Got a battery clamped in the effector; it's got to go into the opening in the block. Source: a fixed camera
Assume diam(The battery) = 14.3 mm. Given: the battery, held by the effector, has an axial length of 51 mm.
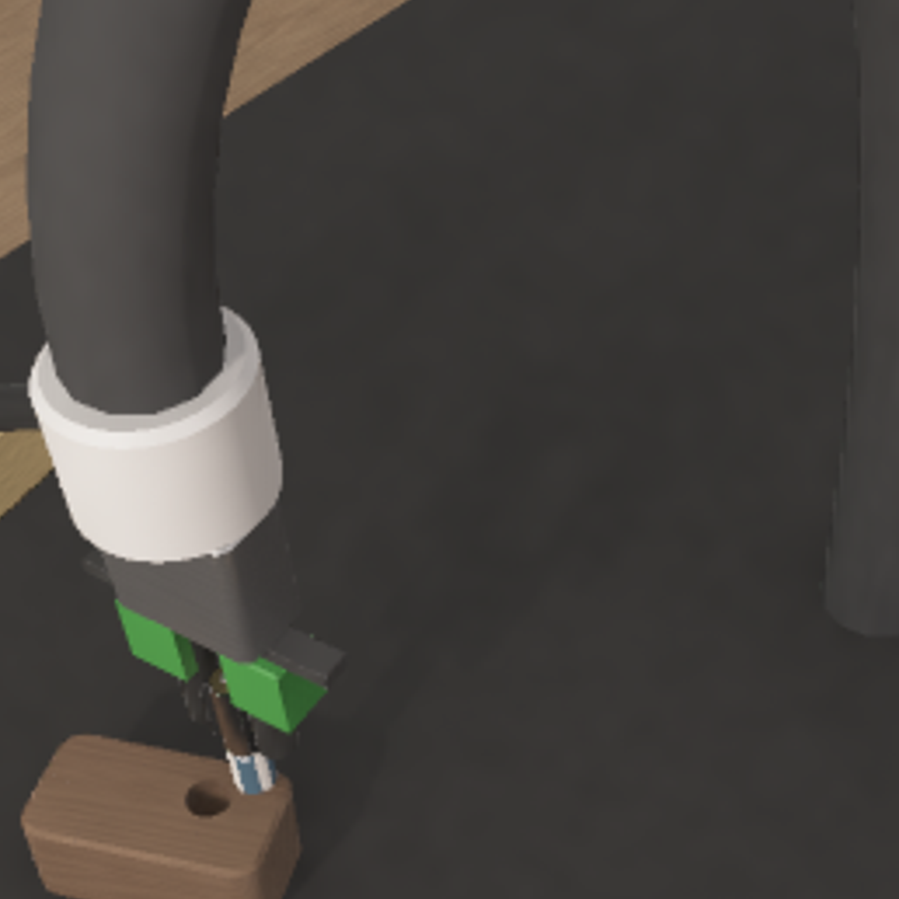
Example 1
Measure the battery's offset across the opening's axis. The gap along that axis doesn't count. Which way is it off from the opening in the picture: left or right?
Right

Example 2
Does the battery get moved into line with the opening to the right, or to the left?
left

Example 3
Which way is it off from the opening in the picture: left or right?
Right
